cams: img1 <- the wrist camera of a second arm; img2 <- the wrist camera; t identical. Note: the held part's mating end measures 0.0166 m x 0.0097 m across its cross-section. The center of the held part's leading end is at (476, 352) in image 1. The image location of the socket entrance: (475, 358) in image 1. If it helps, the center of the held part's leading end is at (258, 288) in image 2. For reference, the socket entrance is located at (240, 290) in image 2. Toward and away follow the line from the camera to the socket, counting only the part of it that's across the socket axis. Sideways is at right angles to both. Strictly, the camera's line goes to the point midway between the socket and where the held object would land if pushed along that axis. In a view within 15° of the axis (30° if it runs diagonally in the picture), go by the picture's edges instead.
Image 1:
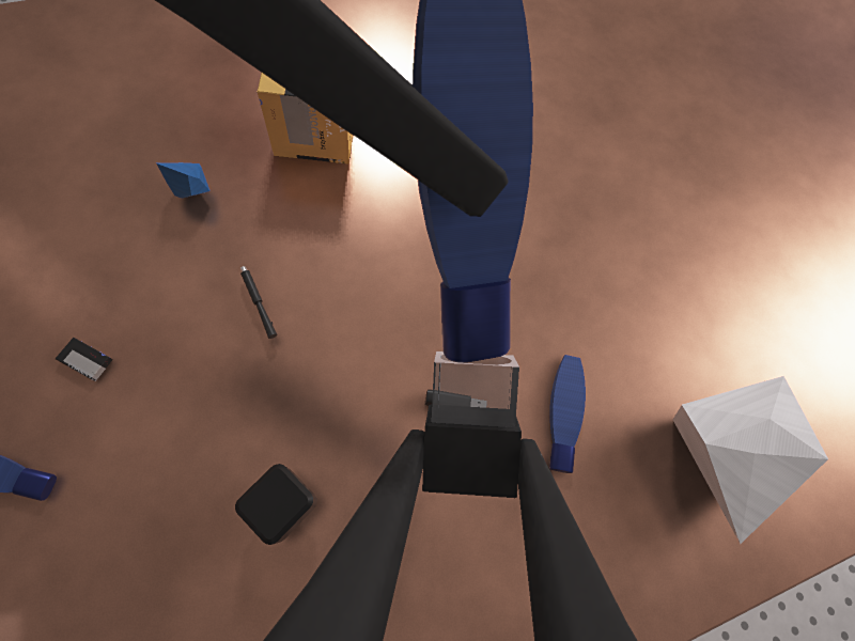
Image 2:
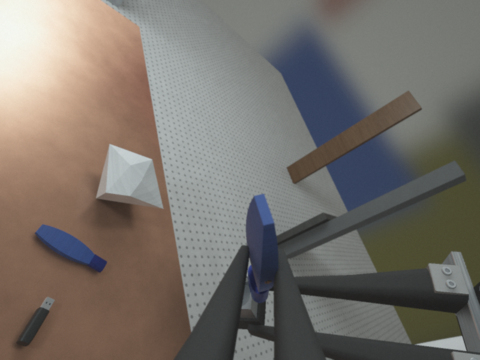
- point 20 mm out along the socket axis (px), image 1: (479, 283)
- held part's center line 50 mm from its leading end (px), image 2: (260, 252)
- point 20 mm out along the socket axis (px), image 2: (231, 275)

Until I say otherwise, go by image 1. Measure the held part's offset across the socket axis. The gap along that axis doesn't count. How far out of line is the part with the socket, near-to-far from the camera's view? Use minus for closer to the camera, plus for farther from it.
-11.4 mm

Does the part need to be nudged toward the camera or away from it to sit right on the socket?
Away from it

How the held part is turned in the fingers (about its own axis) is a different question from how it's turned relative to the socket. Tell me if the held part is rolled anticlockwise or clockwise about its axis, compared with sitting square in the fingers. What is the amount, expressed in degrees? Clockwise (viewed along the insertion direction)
anticlockwise, 20 degrees

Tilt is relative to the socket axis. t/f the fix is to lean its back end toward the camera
false

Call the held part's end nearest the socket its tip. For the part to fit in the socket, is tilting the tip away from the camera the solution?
No
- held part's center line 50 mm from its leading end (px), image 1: (472, 133)

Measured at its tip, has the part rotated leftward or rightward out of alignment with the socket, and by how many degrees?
Rightward, 4°

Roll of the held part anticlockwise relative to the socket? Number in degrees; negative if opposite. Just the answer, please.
20

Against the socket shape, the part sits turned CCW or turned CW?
CCW
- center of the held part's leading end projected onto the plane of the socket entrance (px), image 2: (259, 291)
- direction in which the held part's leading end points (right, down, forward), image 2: [0.03, 0.61, 0.80]
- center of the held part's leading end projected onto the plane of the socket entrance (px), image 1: (475, 368)

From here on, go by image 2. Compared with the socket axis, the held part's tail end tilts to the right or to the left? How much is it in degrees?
right, 8 degrees

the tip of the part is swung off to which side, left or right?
left

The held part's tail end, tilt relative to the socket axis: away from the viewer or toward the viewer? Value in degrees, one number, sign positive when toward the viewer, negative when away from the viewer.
11

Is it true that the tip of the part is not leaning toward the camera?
Yes
